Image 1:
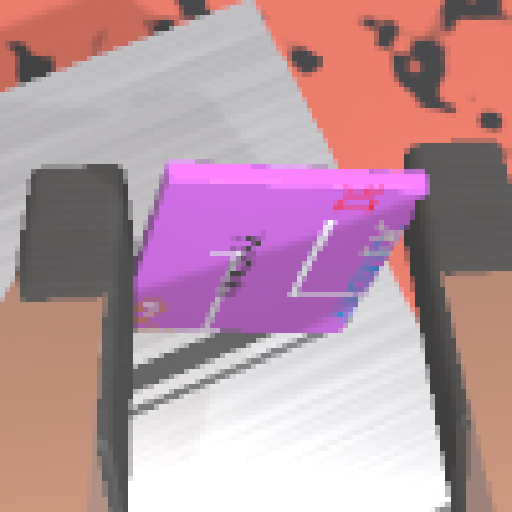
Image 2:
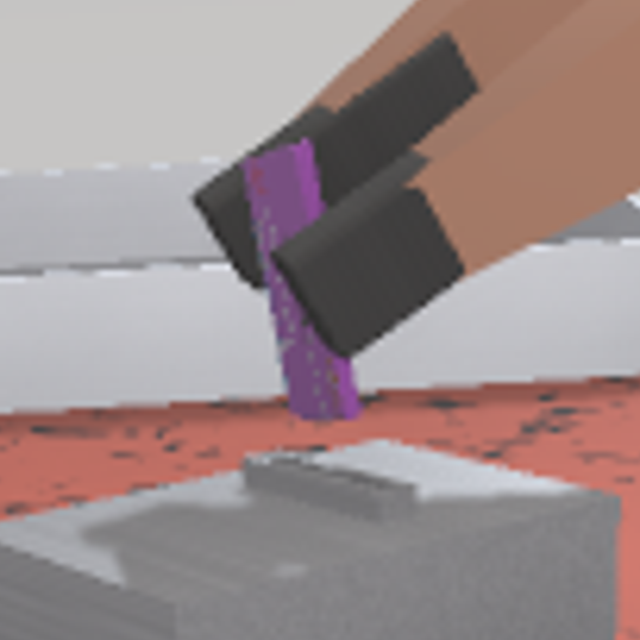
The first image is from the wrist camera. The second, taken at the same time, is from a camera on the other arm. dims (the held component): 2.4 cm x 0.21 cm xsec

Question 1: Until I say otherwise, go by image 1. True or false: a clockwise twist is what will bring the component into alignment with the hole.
False
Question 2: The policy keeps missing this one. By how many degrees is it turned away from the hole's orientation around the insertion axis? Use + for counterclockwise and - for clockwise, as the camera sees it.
-21.0°
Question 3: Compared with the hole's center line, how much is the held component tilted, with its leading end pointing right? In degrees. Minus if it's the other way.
-9.3
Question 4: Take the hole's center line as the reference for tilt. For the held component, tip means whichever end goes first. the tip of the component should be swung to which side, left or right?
right
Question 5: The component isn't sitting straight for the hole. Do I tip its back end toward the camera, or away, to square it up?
Toward
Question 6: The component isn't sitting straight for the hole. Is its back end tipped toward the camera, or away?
Away
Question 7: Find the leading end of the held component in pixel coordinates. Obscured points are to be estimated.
(230, 323)
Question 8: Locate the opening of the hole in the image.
(228, 340)
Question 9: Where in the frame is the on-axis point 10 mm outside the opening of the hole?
(230, 313)
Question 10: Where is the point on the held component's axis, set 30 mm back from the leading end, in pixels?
(295, 186)
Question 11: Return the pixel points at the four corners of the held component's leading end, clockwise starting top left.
(119, 311), (337, 316), (339, 333), (120, 329)
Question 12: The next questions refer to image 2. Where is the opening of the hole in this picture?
(326, 470)
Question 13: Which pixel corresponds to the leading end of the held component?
(325, 418)
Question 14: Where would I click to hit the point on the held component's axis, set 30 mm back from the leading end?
(278, 168)
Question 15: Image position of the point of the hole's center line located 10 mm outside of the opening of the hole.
(325, 389)
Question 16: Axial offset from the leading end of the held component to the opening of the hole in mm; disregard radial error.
6.5 mm
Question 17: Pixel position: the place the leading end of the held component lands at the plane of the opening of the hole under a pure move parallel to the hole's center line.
(326, 470)
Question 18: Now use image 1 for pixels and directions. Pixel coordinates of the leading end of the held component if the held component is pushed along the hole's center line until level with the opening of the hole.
(229, 340)
